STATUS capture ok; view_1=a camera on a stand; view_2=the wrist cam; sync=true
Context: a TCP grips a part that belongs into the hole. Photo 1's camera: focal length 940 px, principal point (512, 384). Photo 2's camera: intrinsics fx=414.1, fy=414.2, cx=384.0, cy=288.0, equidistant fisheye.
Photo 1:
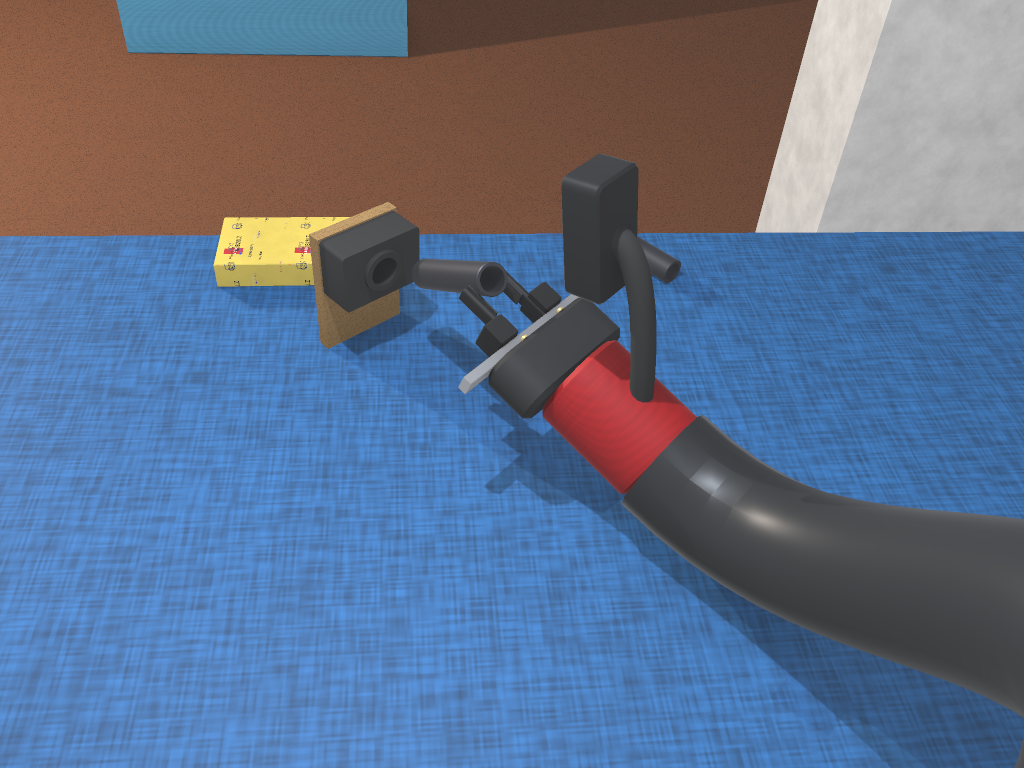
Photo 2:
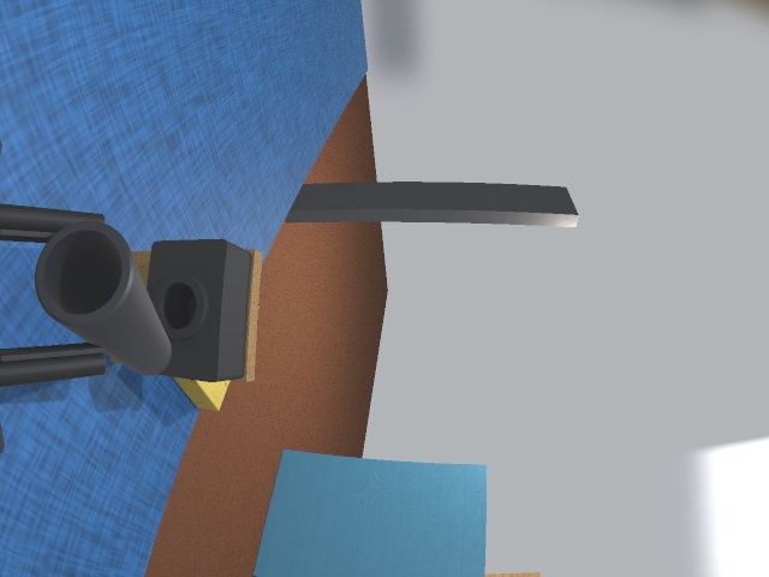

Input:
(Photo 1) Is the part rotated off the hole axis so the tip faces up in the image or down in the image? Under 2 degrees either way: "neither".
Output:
Down

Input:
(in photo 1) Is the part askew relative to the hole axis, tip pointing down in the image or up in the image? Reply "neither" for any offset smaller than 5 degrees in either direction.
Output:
Down

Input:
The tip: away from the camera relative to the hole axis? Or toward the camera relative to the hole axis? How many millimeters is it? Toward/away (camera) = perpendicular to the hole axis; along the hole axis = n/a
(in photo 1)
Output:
Away, 13.5 mm

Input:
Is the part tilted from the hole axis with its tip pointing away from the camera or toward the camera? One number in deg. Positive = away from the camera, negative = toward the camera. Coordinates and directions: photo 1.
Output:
32
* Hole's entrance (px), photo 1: (384, 271)
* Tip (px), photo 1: (425, 273)
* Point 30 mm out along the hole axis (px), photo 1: (412, 292)
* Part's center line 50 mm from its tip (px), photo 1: (455, 276)
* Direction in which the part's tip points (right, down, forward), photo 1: [-0.46, -0.13, 0.88]
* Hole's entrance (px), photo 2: (177, 305)
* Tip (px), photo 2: (148, 351)
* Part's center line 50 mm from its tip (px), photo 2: (127, 327)
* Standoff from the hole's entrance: 18.8 mm
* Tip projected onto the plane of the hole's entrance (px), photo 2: (173, 351)
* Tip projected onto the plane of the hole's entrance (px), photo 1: (408, 261)

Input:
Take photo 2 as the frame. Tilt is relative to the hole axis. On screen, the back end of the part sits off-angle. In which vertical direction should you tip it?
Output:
Down

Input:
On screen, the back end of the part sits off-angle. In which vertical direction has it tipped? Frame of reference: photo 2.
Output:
Up

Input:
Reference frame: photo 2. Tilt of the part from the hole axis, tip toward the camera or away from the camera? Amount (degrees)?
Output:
Away, 32 degrees

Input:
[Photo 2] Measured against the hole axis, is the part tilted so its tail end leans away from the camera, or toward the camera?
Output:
Toward
